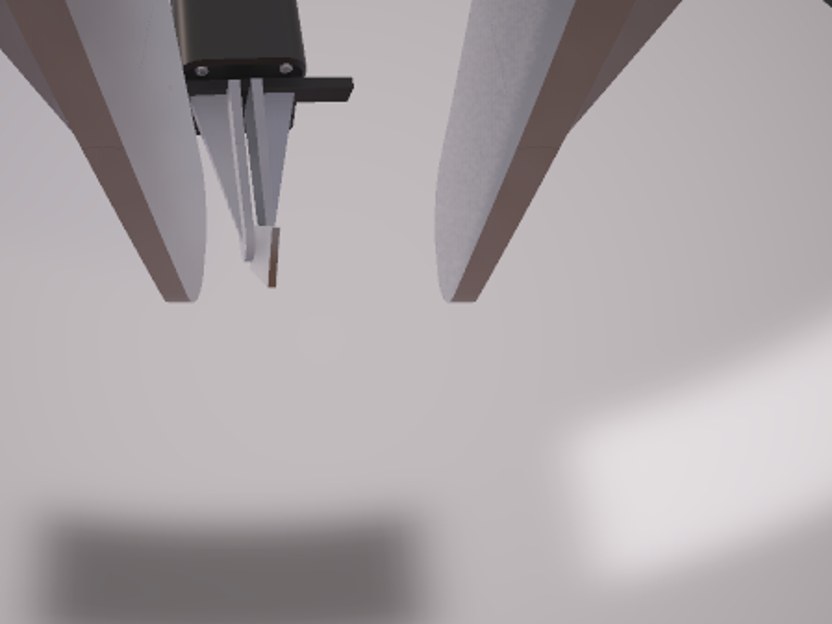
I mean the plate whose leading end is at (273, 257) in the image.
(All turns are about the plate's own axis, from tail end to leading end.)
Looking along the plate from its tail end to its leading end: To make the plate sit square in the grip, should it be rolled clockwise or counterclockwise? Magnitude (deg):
clockwise, 7°
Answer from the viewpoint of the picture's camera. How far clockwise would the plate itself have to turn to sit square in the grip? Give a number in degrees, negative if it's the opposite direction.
-7
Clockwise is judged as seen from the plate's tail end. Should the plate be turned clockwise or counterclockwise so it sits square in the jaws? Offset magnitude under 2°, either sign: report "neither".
clockwise
